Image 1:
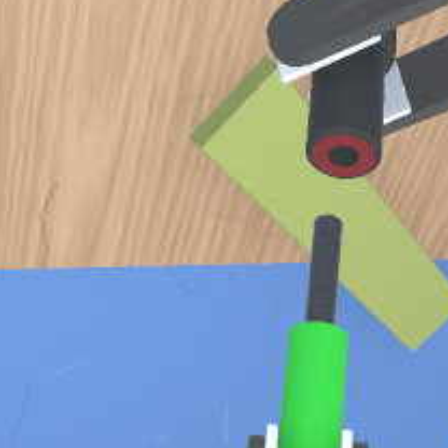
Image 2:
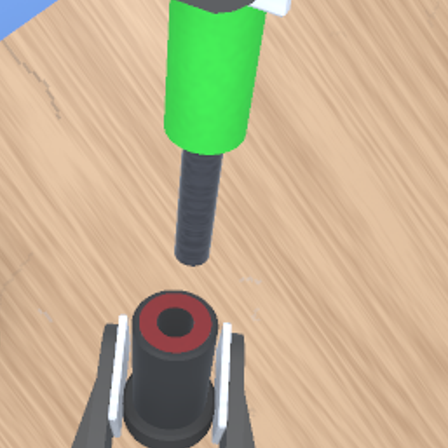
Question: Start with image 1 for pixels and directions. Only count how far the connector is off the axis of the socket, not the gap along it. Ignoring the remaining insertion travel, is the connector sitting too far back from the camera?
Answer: No.

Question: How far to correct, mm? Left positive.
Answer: -1.5 mm

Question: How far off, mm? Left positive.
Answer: 1.5 mm

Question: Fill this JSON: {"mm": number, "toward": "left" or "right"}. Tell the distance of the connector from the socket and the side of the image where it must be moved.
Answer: {"mm": 1.5, "toward": "right"}
